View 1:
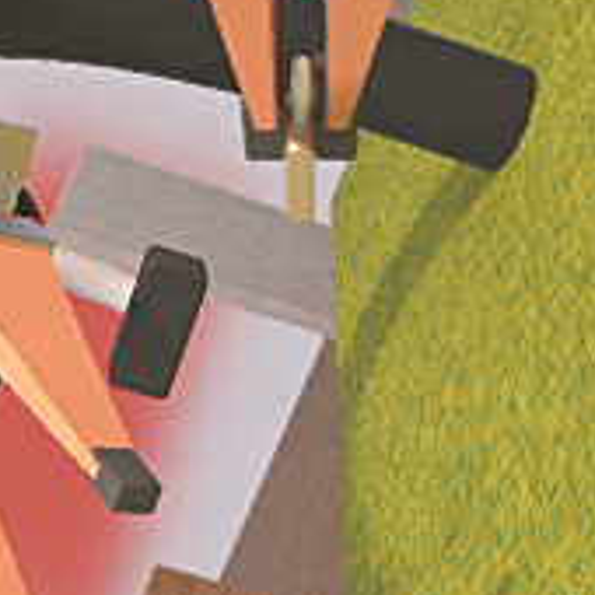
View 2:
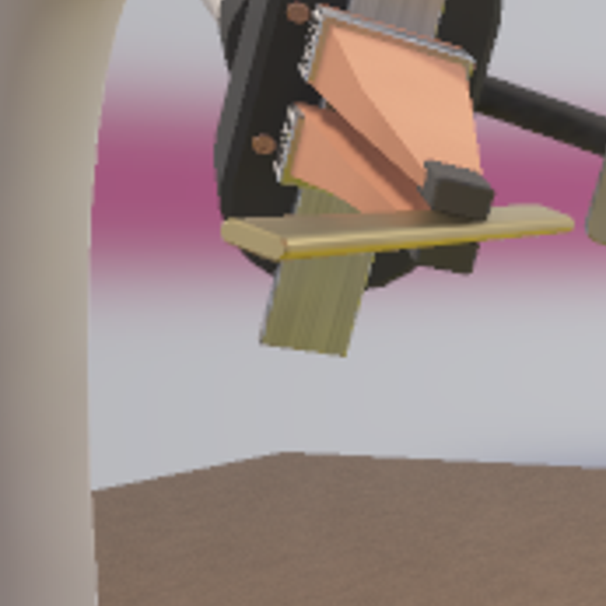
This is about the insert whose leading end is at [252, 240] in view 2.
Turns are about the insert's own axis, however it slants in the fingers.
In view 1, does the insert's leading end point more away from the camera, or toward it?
away
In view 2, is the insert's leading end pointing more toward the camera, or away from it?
toward
